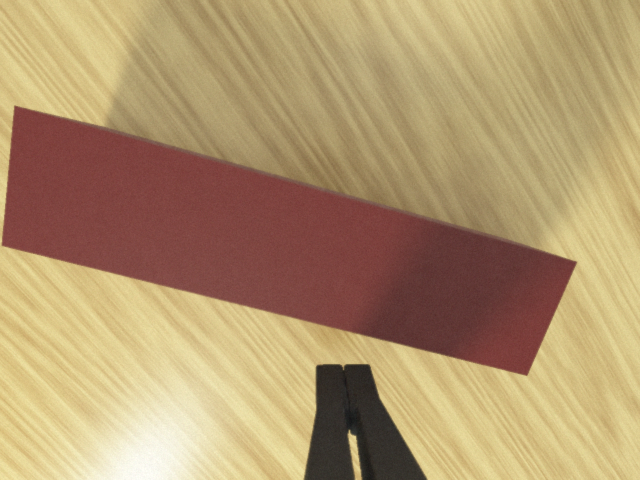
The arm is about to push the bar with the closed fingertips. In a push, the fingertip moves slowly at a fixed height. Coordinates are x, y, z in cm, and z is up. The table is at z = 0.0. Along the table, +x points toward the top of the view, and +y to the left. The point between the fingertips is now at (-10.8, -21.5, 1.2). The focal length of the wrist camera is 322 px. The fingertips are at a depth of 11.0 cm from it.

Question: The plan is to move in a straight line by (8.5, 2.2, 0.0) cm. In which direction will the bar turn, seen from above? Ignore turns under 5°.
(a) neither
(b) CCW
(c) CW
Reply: b

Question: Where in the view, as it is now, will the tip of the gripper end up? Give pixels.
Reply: (269, 113)

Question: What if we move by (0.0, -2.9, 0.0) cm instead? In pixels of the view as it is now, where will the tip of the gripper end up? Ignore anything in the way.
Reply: (426, 374)

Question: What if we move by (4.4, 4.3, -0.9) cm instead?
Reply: (215, 244)

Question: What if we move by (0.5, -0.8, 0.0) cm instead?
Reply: (365, 360)
